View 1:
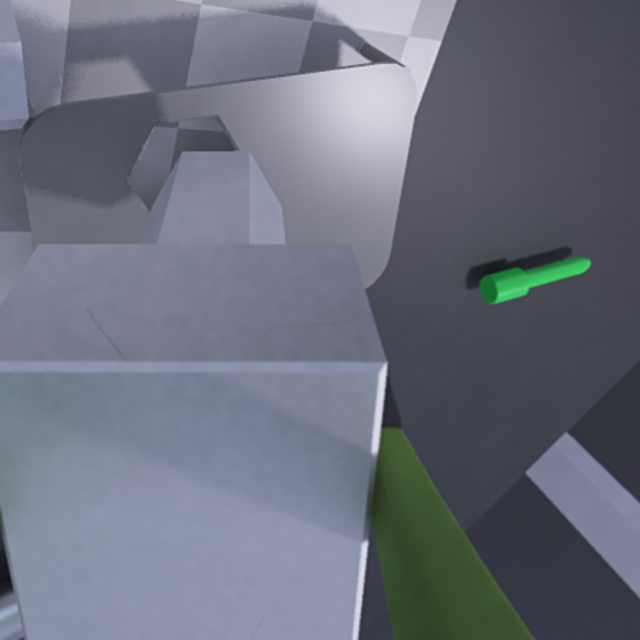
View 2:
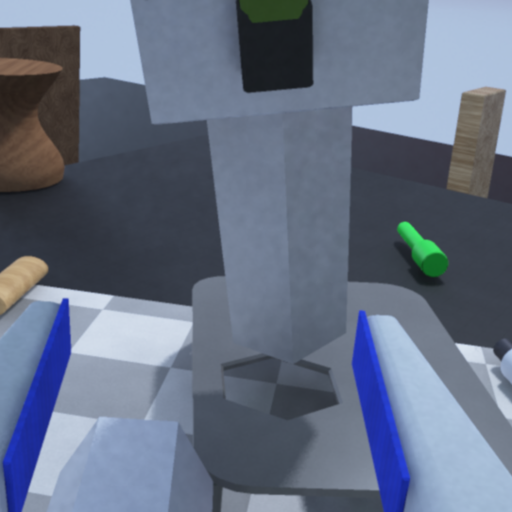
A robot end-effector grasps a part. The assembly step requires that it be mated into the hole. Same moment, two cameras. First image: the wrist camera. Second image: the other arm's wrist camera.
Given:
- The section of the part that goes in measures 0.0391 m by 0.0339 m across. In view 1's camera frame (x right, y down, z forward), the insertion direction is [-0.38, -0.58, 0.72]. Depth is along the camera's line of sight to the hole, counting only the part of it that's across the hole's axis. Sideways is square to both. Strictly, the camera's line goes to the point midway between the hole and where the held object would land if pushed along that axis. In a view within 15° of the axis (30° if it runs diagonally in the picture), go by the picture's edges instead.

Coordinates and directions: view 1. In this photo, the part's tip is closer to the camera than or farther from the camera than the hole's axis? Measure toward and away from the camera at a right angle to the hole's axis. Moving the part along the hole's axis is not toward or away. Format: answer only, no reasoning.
Farther

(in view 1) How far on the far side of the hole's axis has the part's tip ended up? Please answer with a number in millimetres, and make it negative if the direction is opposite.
0.6

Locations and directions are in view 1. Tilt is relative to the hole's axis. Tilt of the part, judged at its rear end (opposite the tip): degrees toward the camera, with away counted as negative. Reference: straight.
21°

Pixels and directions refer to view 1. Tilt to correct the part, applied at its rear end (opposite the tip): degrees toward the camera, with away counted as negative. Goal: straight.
-21°

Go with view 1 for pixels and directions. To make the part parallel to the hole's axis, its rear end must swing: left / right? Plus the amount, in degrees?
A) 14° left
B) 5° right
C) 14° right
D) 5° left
C

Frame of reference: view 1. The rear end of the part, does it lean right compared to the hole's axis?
No

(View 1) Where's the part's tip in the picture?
[216, 206]

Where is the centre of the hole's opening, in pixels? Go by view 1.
[187, 172]

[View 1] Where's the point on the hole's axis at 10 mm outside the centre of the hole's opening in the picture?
[197, 186]

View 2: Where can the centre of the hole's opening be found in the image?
[279, 382]

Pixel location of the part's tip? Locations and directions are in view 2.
[286, 313]

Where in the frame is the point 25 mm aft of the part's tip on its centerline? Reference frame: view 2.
[283, 255]

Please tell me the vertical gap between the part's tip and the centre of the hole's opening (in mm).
23.7

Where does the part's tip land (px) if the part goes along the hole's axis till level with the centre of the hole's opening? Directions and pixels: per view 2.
[279, 380]

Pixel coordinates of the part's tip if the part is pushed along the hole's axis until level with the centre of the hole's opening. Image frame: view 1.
[190, 172]

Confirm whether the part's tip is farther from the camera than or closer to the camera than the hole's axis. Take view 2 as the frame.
Farther

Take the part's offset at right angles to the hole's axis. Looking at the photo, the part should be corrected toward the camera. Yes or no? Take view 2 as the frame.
Yes
